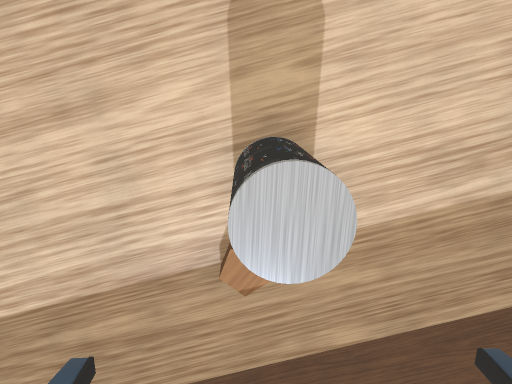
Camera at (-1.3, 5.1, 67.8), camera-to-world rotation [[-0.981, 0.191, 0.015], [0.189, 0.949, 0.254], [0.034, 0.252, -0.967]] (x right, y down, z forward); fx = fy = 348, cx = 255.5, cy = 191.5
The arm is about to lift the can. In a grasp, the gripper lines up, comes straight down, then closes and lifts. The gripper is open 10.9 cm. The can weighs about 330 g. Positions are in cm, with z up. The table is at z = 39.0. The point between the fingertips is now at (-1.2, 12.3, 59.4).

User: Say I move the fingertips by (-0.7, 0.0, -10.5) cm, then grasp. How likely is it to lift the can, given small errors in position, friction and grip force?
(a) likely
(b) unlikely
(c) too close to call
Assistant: a

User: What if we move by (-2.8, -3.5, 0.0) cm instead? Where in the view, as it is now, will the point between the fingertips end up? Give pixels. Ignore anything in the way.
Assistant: (372, 227)

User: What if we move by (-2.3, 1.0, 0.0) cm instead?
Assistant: (370, 372)

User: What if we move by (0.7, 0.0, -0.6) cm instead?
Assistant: (263, 349)

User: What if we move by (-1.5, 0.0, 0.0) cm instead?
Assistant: (339, 350)
